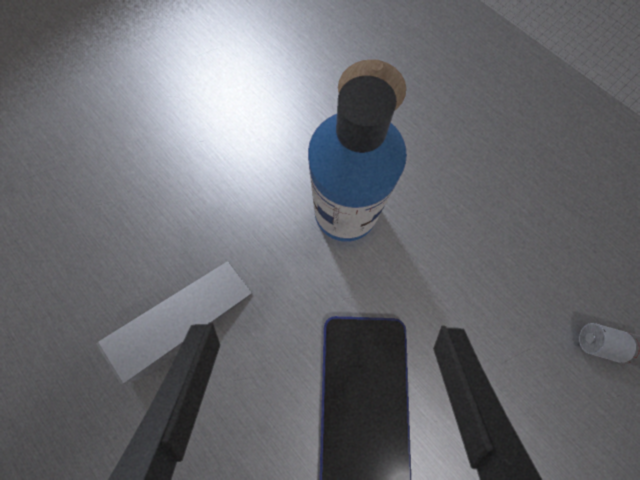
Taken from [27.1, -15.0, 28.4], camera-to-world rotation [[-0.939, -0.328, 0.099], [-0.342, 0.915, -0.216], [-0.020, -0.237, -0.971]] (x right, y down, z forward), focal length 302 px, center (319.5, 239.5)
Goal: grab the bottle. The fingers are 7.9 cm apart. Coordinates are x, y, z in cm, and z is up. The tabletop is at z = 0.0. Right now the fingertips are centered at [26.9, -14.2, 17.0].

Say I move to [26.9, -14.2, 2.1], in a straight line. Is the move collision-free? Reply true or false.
true

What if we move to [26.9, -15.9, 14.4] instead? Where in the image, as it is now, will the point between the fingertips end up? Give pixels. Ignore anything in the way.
[338, 295]

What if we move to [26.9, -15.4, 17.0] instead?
[336, 304]

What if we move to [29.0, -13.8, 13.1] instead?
[281, 323]

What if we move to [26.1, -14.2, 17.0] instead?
[346, 343]

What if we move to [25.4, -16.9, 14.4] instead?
[376, 285]

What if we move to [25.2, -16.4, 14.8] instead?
[377, 297]

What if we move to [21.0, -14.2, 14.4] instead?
[454, 380]

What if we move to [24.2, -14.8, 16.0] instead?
[395, 345]
